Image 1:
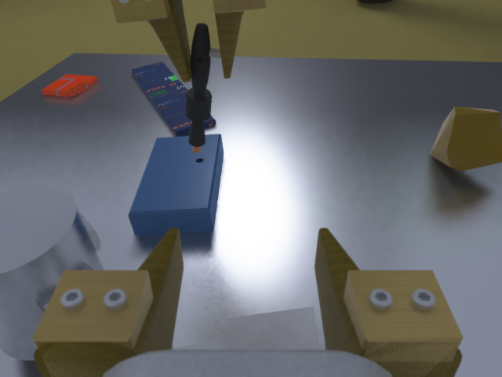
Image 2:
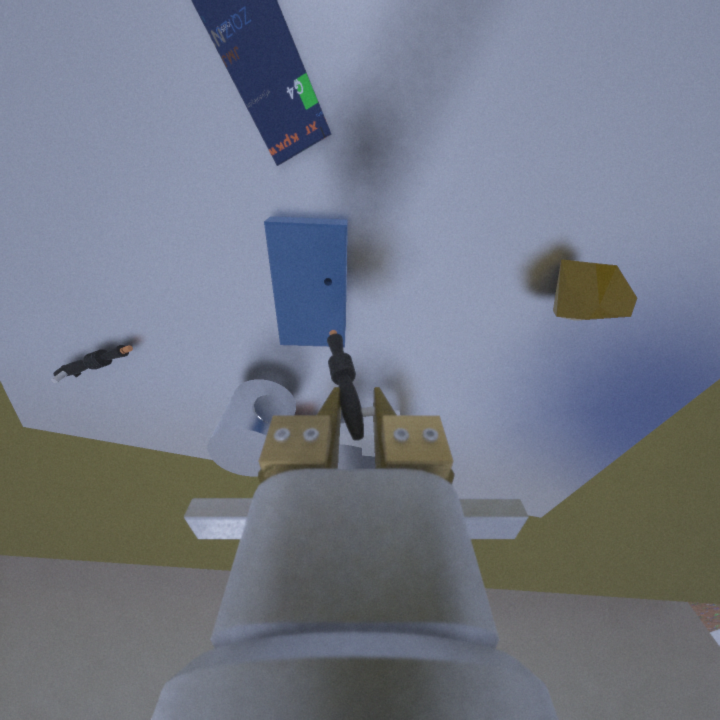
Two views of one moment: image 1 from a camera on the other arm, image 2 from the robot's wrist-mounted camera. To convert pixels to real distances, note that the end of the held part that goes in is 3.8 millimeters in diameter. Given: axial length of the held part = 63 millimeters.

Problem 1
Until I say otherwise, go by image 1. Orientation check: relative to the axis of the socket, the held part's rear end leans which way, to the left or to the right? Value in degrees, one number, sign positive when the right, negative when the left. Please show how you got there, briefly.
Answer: Tip at (196, 150)
50 mm back along its center line: (200, 57)
If it were straight, that would be at (176, 49)
The difference has a component of 21.6 px to the right
At about 2.44 px/mm, that's 21.6 / 2.44 = 8.9 mm
Its rear end leans asin(8.9 / 50) = 10° that way, so its tip points to the left
=> 10
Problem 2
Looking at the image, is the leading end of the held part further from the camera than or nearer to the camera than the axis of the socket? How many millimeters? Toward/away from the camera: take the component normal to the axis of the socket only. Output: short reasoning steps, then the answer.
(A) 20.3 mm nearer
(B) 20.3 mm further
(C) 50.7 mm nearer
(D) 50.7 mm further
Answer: Image 1: tip at (196, 150), socket at (199, 160)
Image 2: tip at (333, 332), socket at (328, 281)
Let g be the gap along the axis, d the offset away from image 1's camera, and s the offset to the right in image 1
s ≈ -0.6 mm
In image 1 it looks 5.0 mm out along the axis: 0.84 g + 0.54 d = 5.0
In image 2 it looks 24.3 mm out along the axis: 0.37 g - 0.84 d - 0.4 s = 24.3
Solving: g = 19.0 mm, d = -20.3 mm
=> A
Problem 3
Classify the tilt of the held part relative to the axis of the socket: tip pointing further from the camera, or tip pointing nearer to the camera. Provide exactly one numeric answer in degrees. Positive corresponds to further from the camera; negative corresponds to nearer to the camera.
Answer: 10
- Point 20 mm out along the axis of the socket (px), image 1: (193, 128)
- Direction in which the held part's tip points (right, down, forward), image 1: [-0.12, 0.69, 0.71]
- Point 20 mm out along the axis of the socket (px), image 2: (324, 297)
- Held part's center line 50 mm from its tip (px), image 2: (351, 408)
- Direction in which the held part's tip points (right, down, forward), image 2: [-0.21, -0.67, 0.71]
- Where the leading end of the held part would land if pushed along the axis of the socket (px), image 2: (335, 315)
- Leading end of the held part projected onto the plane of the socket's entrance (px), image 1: (202, 182)
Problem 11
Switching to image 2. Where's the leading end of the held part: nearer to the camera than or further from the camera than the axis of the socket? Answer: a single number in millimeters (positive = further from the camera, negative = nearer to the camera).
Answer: 19.0
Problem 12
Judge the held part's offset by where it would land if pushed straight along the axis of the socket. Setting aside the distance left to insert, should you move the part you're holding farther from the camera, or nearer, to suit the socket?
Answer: Nearer
